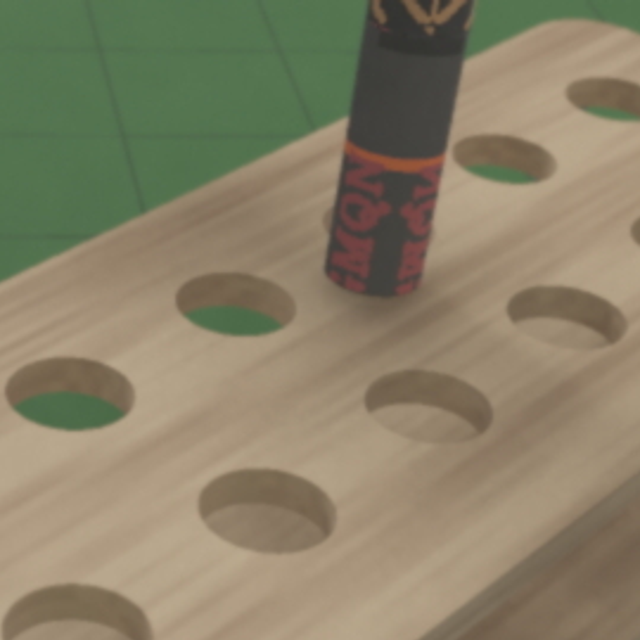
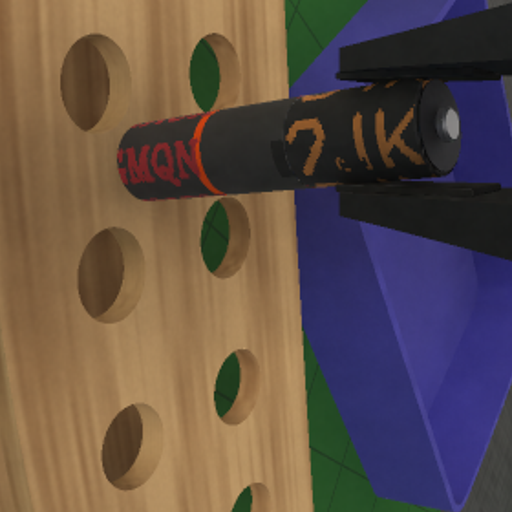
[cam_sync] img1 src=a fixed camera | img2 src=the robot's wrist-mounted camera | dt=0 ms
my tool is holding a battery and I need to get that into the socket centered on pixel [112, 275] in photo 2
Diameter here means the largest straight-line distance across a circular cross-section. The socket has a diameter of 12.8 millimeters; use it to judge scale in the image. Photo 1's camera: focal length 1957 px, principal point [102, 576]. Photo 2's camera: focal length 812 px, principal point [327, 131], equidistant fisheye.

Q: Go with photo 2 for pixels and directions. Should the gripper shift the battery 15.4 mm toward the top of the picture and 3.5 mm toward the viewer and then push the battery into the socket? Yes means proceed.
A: No. That move goes the wrong way. Tilt the battery's back end 5° toward the bottom of the picture and 5° away from the viewer, pivoting on its tip. Move the battery 15.4 mm toward the bottom of the picture and 3.5 mm toward the viewer. Then push it straight in.
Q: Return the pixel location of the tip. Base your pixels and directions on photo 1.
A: [371, 278]
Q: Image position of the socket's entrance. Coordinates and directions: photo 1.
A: [235, 303]
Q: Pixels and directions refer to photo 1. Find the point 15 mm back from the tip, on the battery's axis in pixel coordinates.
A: [395, 144]
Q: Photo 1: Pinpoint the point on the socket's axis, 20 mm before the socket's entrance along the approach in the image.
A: [257, 129]
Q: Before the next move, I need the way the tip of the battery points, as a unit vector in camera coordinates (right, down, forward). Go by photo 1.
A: [-0.09, 0.84, 0.53]
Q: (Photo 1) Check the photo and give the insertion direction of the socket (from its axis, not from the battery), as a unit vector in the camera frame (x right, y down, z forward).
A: [-0.06, 0.77, 0.64]
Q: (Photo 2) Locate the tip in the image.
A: [144, 162]
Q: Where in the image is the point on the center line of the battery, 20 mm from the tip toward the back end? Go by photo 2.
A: [259, 148]
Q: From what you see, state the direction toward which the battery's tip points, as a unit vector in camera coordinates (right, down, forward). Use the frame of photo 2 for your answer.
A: [-0.82, 0.11, 0.56]
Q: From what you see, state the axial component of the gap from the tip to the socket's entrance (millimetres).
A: 0.8
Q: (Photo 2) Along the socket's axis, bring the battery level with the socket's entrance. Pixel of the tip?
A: [140, 162]
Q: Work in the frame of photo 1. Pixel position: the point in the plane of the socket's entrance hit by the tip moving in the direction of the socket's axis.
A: [370, 284]
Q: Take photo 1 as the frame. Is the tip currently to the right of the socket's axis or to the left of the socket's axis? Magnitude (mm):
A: 13.8 mm right
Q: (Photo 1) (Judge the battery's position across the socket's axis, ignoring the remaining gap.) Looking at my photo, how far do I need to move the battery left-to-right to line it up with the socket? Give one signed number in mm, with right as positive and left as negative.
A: -13.8 mm
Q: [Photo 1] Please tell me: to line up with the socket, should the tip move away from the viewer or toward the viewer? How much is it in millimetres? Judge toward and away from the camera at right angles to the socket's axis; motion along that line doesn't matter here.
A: 7.6 mm toward
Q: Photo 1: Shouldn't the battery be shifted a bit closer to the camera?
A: Yes
